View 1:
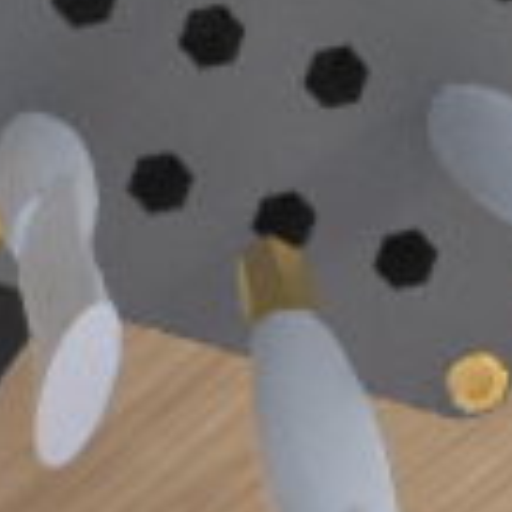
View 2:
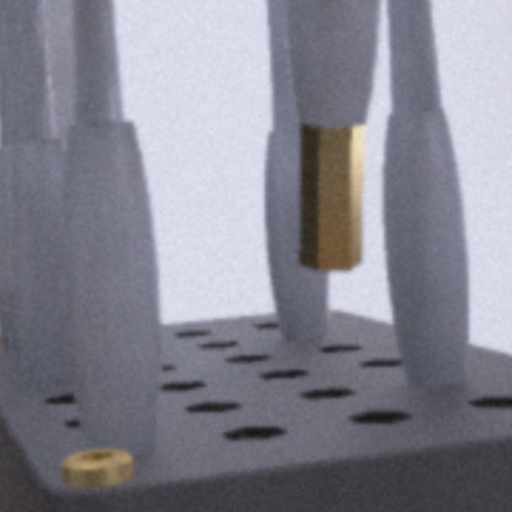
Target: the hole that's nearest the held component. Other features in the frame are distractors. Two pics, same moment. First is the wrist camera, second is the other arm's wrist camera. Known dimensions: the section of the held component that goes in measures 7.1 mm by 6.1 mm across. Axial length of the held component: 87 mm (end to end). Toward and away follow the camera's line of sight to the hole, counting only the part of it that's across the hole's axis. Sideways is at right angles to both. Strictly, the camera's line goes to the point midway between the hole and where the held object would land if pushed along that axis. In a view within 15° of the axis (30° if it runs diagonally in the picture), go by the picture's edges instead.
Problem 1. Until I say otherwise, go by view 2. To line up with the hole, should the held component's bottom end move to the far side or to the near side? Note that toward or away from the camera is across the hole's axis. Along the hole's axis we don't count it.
far side
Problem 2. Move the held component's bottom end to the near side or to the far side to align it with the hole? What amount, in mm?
far side, 2.6 mm
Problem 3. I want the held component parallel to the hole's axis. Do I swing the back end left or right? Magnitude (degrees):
left, 4°
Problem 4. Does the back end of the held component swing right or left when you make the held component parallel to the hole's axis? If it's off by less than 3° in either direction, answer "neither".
left
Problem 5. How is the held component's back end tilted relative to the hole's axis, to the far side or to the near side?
near side
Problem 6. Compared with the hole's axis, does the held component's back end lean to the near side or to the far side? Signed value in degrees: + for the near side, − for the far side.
+9
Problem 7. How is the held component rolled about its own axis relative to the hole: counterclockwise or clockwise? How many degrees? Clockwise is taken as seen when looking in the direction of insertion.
counterclockwise, 17°
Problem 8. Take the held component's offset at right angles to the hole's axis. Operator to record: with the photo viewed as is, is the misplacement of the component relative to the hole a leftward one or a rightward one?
Leftward
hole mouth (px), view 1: (284, 221)
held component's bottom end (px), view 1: (267, 264)
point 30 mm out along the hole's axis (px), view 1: (340, 310)
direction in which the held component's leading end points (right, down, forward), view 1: [-0.04, -0.33, 0.94]
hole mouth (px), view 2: (380, 417)
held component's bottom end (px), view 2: (330, 264)
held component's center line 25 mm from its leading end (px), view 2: (332, 40)
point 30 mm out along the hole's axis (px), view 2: (361, 150)
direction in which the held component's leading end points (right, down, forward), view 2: [0.00, 0.99, 0.12]
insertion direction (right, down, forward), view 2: [0.07, 1.00, -0.04]
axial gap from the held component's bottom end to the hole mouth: 17.6 mm
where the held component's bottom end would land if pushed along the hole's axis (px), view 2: (341, 424)
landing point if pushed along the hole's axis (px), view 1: (240, 216)
